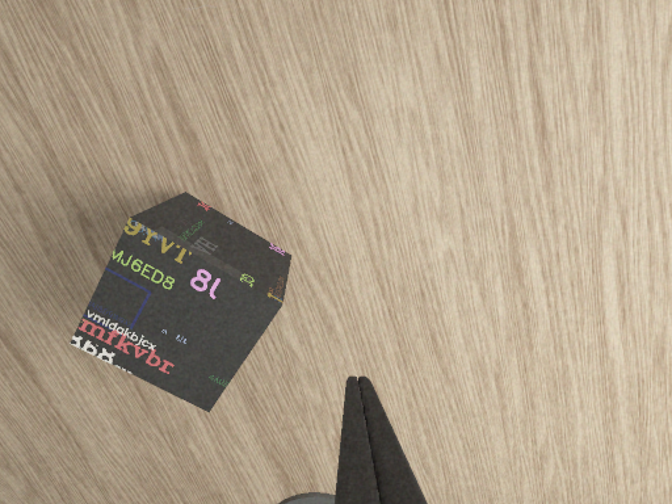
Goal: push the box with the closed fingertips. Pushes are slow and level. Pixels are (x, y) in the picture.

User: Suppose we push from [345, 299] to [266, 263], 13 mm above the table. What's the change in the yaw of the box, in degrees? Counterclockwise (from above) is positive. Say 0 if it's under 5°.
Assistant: 14
